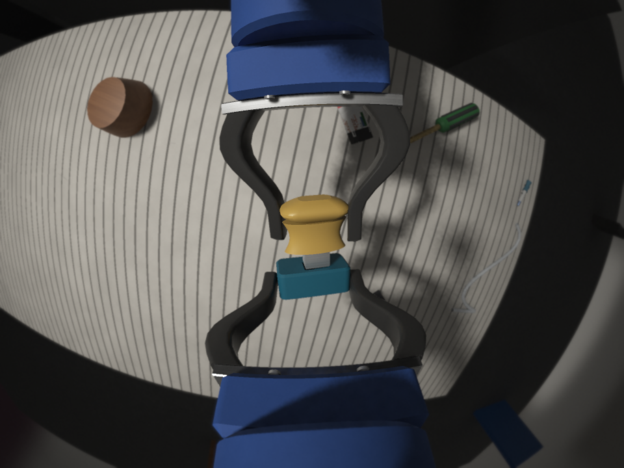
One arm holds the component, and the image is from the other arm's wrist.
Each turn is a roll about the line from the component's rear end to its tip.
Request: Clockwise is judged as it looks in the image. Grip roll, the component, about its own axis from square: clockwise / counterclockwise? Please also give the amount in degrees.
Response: counterclockwise, 18°
